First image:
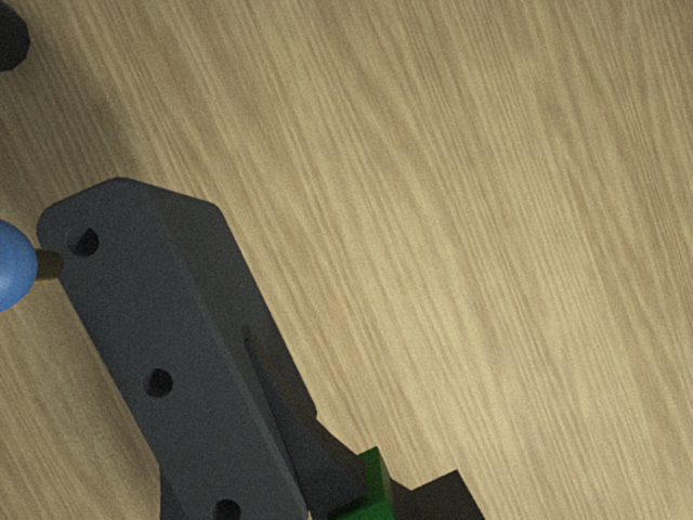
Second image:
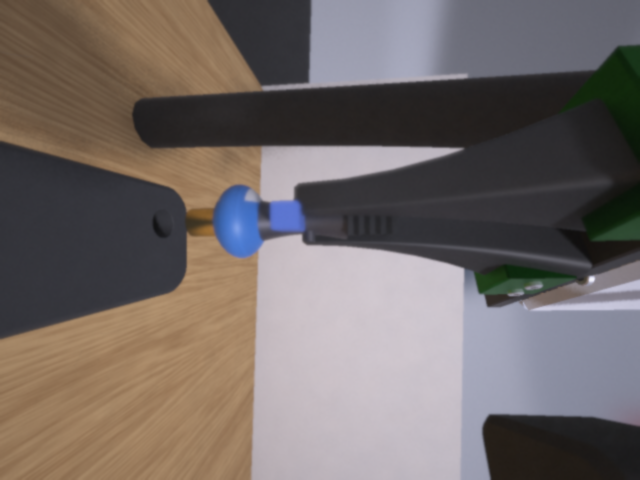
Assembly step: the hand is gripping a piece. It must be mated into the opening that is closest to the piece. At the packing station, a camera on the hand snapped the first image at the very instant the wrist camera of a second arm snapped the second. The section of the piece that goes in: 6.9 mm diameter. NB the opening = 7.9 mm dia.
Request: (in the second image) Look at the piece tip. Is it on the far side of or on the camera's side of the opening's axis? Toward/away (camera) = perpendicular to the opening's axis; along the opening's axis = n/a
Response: Camera's side

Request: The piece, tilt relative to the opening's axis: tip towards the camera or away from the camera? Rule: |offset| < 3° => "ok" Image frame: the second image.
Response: Towards
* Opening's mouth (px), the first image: [82, 241]
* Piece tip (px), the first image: [48, 265]
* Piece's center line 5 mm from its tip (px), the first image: [22, 265]
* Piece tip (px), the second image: [192, 222]
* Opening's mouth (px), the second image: [163, 223]
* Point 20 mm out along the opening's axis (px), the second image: [233, 223]
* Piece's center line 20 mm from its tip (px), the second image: [273, 220]
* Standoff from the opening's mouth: 12.0 mm
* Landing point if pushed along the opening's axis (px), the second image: [148, 223]
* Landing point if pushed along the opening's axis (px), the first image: [93, 260]

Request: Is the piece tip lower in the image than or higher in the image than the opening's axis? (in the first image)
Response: Lower

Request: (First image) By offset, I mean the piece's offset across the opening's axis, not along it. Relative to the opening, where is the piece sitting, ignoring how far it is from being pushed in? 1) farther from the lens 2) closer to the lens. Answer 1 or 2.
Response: 2

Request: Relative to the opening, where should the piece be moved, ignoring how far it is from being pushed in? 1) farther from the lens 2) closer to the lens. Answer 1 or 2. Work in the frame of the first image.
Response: 1
